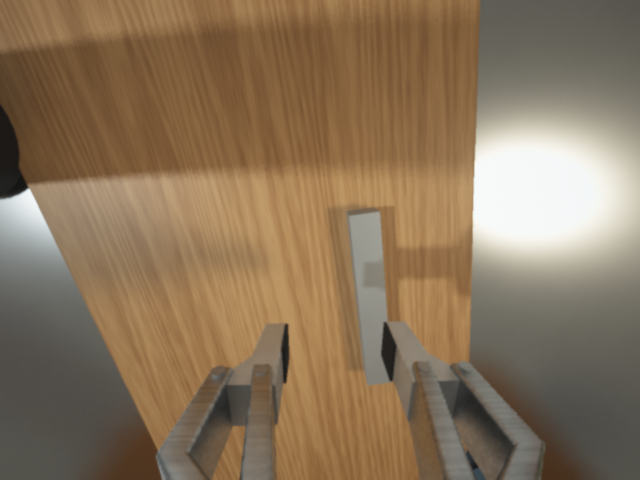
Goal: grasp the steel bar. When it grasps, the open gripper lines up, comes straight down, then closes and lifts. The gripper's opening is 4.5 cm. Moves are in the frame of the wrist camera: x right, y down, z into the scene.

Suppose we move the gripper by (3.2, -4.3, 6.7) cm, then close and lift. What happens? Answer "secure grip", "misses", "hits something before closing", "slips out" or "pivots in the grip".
secure grip
